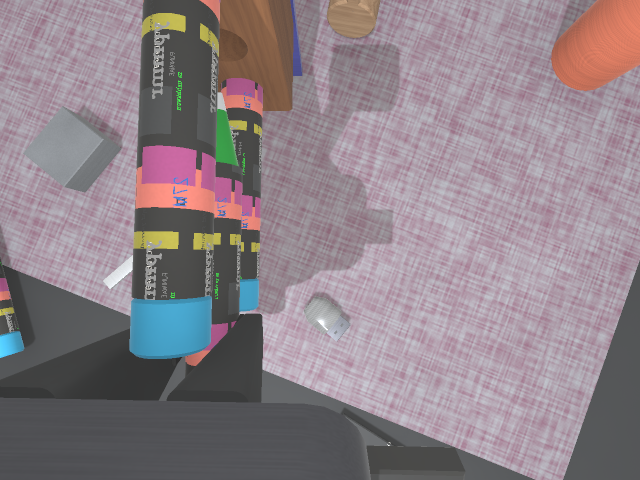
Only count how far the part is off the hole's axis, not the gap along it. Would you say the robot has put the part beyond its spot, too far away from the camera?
Yes
